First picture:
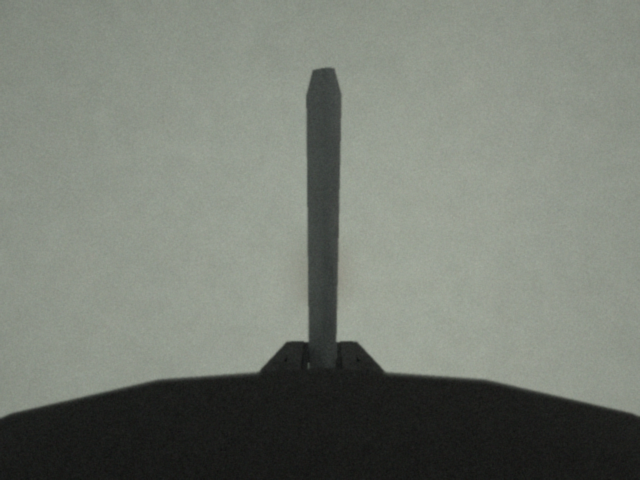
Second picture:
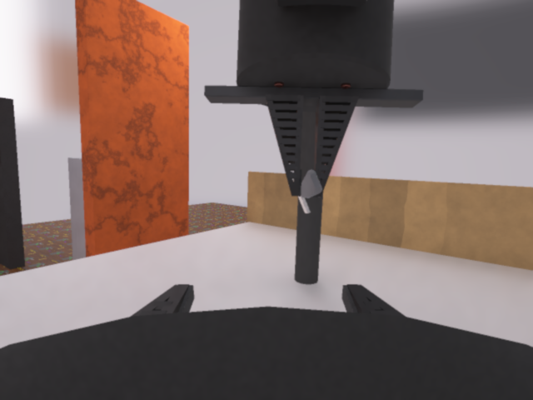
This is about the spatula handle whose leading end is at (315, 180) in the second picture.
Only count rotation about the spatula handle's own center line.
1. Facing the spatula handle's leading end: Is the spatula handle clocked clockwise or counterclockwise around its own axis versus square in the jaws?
counterclockwise

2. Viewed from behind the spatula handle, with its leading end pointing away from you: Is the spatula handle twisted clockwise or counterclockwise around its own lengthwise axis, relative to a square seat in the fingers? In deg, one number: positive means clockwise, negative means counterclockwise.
25

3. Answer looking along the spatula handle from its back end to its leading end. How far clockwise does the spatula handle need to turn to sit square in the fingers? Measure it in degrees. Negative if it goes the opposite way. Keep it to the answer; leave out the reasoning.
-25
